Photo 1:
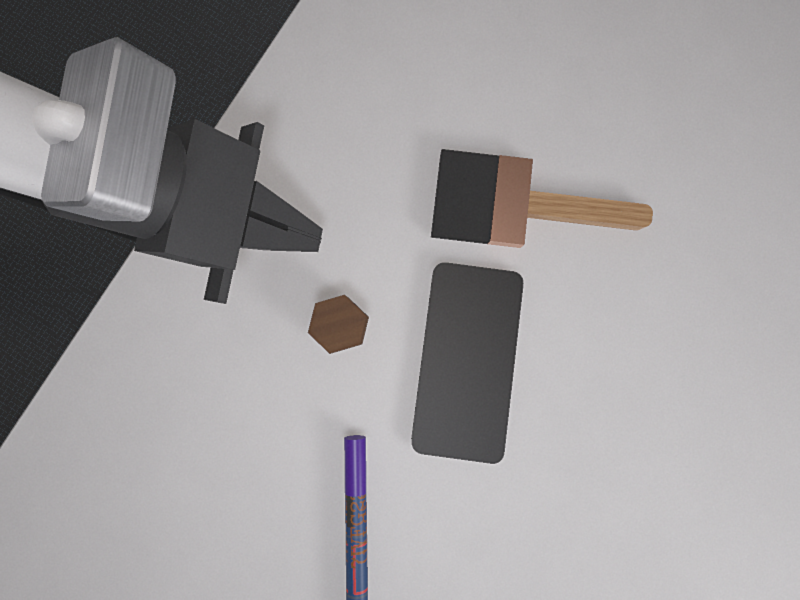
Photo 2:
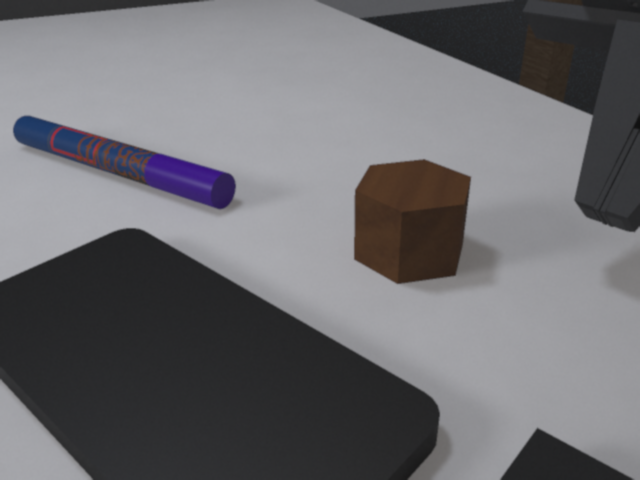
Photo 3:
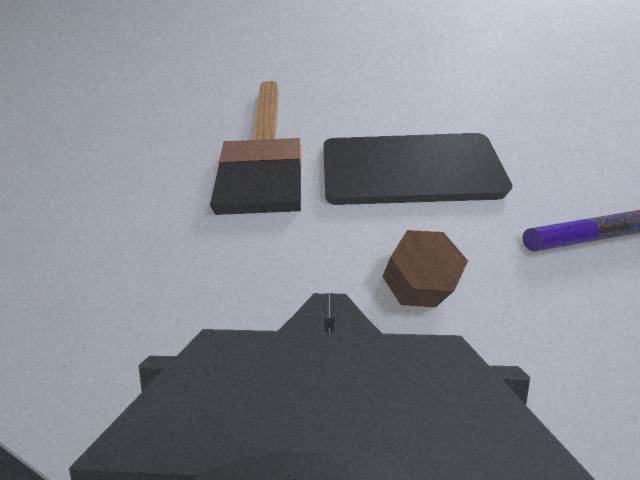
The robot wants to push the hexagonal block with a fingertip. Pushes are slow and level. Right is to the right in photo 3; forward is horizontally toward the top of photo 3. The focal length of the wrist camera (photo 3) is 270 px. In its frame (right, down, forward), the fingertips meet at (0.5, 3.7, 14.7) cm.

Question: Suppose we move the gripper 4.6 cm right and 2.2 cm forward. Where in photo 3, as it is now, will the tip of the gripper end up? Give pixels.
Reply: (407, 269)

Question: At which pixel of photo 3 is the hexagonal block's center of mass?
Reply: (421, 269)

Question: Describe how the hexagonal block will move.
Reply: It slides along with almost no turn.
